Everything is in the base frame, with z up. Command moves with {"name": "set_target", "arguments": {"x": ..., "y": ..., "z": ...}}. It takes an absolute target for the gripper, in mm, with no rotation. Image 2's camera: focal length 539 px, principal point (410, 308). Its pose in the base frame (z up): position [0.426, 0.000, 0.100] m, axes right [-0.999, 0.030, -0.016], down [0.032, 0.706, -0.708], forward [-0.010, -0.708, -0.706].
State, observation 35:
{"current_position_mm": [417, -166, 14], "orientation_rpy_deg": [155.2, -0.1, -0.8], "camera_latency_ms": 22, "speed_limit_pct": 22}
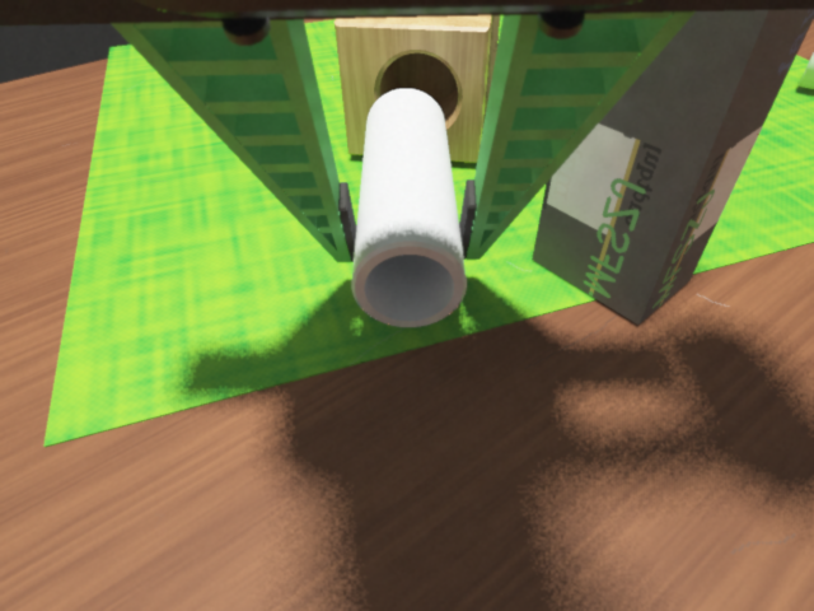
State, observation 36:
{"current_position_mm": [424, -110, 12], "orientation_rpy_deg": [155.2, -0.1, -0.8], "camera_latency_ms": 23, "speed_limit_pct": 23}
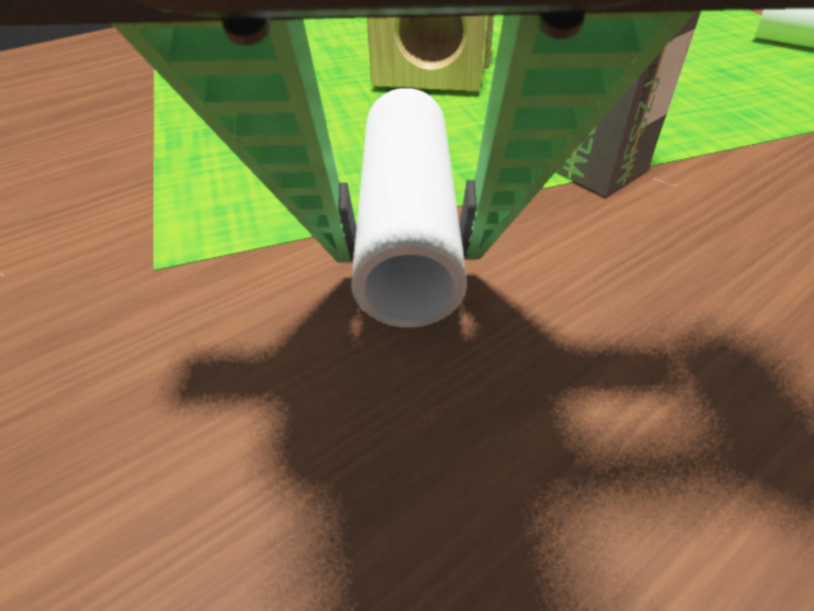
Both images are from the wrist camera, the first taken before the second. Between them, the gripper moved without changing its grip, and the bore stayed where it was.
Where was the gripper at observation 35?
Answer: [417, -166, 14]

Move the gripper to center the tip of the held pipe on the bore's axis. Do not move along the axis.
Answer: {"name": "set_target", "arguments": {"x": 424, "y": -110, "z": 21}}

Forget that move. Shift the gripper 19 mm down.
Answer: {"name": "set_target", "arguments": {"x": 424, "y": -110, "z": -7}}
